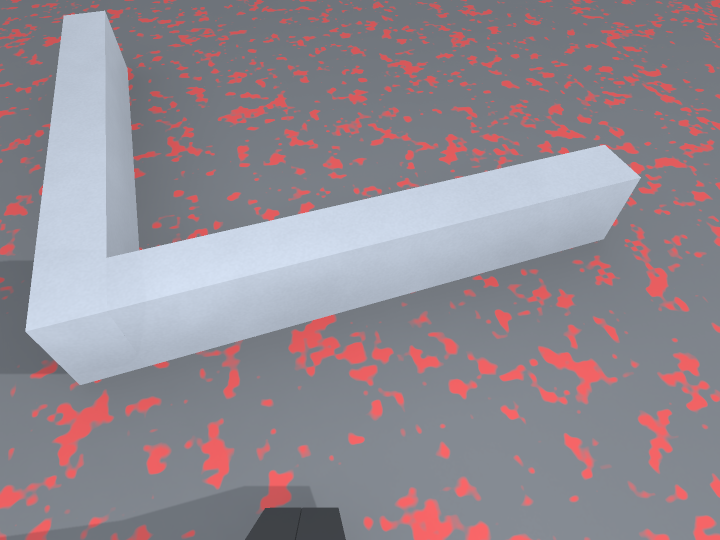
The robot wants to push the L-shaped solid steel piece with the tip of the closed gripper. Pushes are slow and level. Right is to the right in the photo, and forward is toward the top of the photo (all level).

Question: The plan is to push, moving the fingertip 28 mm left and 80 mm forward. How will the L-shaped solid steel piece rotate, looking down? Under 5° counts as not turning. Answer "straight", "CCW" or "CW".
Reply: straight
